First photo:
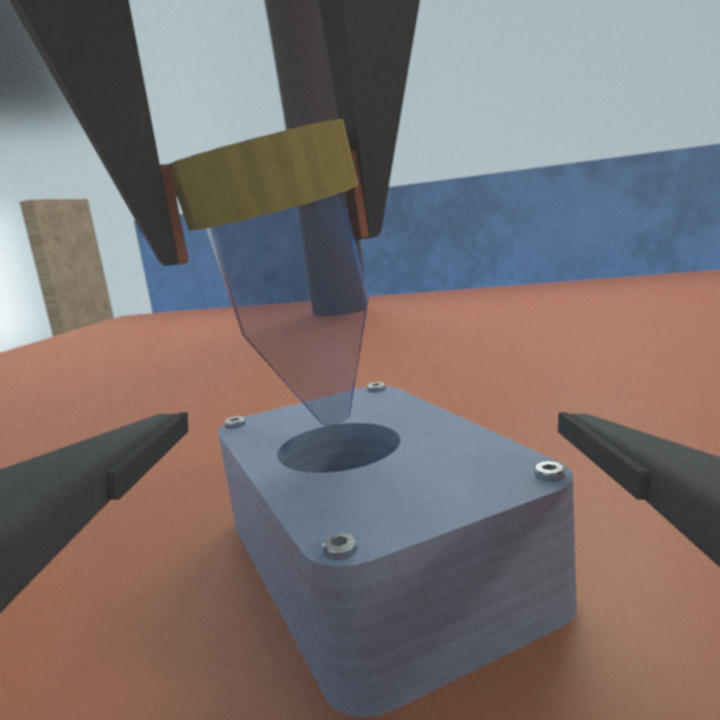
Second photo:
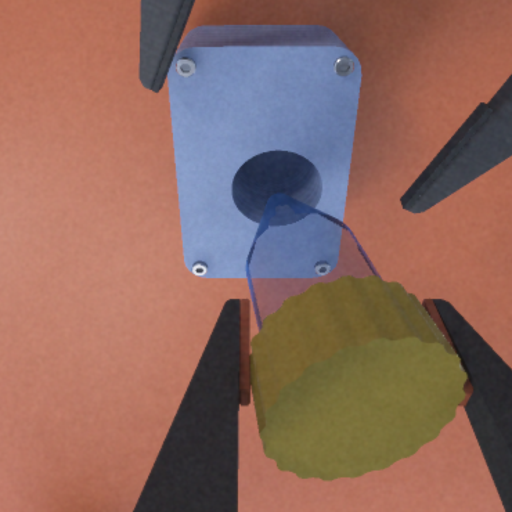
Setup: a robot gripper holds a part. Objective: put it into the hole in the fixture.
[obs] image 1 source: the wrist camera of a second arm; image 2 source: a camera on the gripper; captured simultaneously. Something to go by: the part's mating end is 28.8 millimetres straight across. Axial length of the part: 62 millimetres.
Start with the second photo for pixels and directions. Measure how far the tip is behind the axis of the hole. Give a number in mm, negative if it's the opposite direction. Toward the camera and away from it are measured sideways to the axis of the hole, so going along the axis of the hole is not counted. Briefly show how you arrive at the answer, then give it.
The second photo: tip at (278, 203), hole at (276, 190)
The first photo: tip at (335, 418), hole at (338, 445)
Let g be the gap along the axis, d the offset away from the second photo's camera, and s the offset to the right in the second photo
s ≈ -0.1 mm
In the second photo it looks 3.9 mm out along the axis: 0.57 g + 0.82 d = 3.9
In the first photo it looks 6.3 mm out along the axis: 0.93 g + 0.33 d - 0.17 s = 6.3
Solving: g = 6.7 mm, d = 0.1 mm
Final answer: 0.1
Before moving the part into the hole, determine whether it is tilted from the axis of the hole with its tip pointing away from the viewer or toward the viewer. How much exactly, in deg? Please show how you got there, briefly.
If it were straight, the part would be seen about 37° from end-on
It's seen about 37° from end-on
Its rear end leans 37 - 37 = 0°
Final answer: 0°
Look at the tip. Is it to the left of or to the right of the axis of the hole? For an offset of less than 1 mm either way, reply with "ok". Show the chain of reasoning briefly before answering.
Tip at (278, 203), hole at (276, 190)
Gap along the axis ≈ 6.8 mm
Pushed straight in, it lands at (276, 190)
Its miss has a component of 0.3 px to the left
Scale that way ≈ 3.1 px/mm
Offset = 0.3 / 3.1 = 0.1 mm
Final answer: ok
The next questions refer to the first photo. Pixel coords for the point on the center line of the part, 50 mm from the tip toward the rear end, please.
(273, 205)
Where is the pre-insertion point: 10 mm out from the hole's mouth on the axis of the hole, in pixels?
(333, 405)
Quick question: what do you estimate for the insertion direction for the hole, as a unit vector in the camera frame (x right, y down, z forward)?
[0.12, 0.96, 0.24]
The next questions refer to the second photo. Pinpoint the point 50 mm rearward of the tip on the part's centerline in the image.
(338, 348)
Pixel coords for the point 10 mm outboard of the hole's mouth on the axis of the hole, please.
(279, 209)
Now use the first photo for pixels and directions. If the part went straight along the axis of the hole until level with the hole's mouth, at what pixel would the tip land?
(338, 445)
